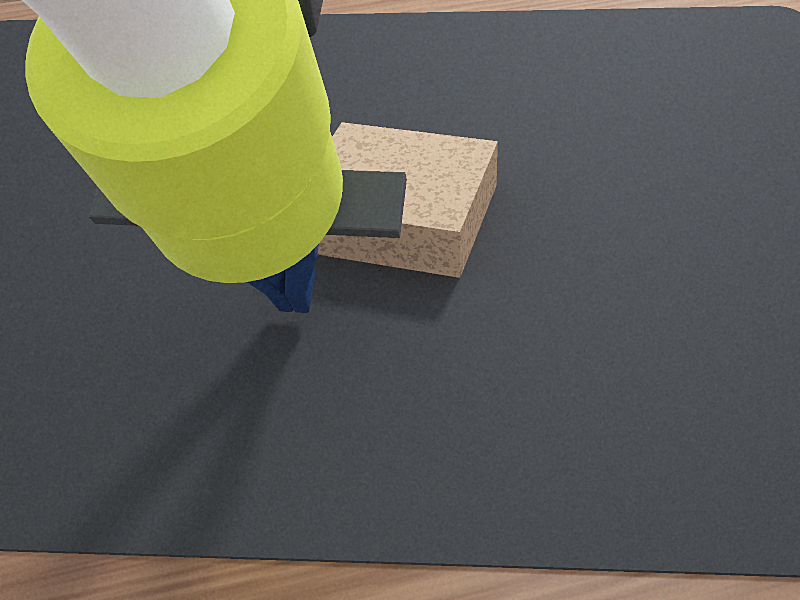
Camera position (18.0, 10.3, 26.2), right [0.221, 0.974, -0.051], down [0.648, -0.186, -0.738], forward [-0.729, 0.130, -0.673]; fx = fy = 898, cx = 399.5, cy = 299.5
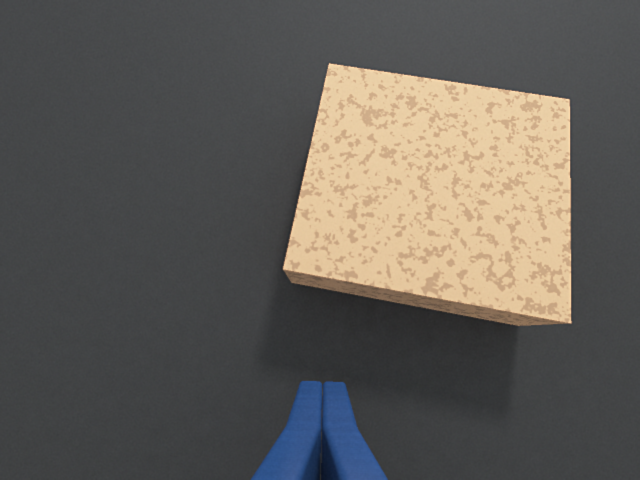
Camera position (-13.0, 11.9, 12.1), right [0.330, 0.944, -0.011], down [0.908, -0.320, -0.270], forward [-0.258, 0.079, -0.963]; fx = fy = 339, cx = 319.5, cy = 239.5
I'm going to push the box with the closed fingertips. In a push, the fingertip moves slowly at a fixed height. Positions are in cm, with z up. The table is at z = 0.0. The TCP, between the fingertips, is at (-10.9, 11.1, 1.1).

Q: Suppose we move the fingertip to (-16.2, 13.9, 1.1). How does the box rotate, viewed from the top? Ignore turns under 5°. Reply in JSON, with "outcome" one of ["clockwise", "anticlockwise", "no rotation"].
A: {"outcome": "clockwise"}
